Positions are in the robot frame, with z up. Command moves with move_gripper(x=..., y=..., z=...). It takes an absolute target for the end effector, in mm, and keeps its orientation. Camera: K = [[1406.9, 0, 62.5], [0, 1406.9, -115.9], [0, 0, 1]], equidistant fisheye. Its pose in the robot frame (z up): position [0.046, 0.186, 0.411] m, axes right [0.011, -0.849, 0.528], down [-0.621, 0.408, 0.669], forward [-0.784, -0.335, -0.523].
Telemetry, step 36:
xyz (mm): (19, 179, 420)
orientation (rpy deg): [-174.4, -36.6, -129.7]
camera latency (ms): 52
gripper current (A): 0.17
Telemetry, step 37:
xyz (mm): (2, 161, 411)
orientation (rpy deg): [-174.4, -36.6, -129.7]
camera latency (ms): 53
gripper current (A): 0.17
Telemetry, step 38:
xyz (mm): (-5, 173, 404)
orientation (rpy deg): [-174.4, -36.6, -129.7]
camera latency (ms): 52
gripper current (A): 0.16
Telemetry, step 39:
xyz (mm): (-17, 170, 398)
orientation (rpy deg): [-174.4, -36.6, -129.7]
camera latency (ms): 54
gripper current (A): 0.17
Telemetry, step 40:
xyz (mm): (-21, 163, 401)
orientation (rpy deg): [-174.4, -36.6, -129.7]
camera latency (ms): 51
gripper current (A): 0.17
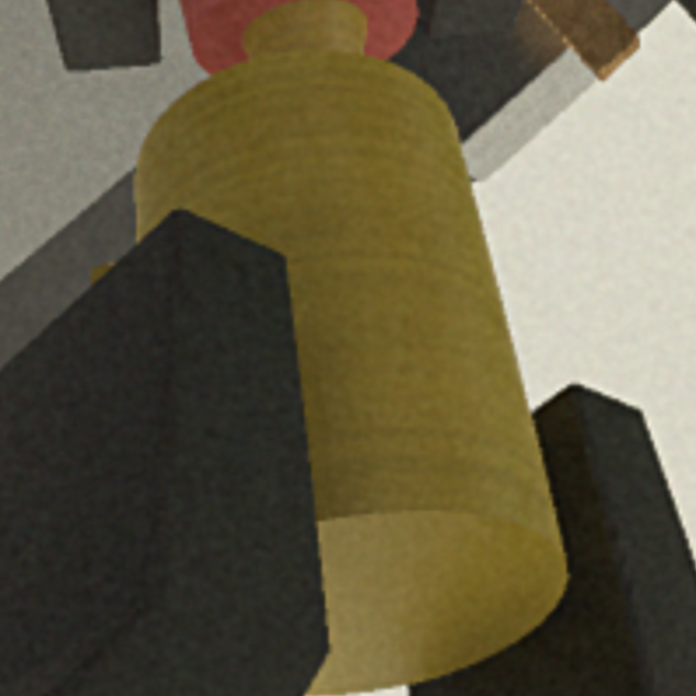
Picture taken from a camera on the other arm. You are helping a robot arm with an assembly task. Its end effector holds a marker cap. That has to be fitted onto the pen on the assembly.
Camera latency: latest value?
51 ms
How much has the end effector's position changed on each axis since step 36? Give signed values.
(-40, -16, -19)
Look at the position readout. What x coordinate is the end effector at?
-21 mm
